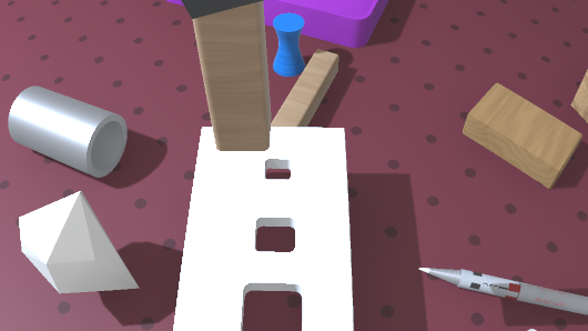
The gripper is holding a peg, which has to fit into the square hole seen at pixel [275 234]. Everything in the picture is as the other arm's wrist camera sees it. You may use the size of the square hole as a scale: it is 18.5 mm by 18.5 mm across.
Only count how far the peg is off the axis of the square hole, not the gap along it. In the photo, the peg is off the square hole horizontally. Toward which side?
The left side
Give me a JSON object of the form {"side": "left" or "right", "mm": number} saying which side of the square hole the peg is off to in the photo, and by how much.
{"side": "left", "mm": 8.8}
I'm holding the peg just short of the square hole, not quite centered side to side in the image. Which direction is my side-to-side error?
Leftward.
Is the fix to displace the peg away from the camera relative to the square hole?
Yes
